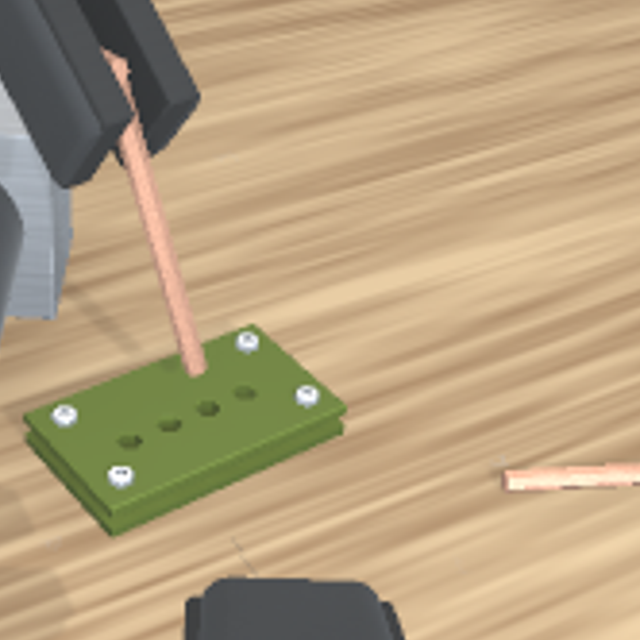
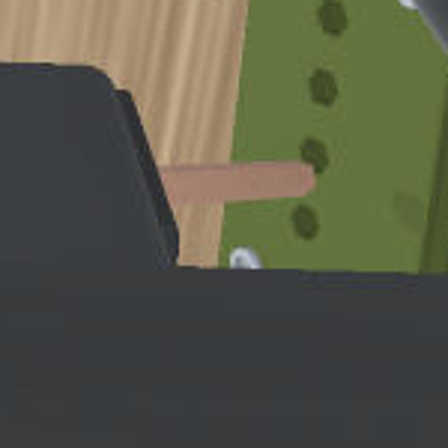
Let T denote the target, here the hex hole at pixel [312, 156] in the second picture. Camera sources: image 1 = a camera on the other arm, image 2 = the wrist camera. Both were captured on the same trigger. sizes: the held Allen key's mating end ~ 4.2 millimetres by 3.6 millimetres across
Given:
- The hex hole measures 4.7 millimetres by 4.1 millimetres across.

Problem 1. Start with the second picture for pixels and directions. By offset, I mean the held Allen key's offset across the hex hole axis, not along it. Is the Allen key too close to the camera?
Yes.
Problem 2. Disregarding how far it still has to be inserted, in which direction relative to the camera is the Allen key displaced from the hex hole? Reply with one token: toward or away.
toward
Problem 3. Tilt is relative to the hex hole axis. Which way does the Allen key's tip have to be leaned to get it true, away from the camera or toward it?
Toward
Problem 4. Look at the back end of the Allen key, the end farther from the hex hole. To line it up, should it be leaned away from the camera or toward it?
Away
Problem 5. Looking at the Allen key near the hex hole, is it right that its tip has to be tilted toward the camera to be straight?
Yes
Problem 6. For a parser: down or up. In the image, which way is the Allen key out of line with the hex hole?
down
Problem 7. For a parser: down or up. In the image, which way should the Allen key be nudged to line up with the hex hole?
up
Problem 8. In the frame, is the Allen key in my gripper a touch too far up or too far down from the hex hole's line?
down
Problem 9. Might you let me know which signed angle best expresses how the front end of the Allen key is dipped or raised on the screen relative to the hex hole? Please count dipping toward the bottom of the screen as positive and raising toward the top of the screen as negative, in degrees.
+7°
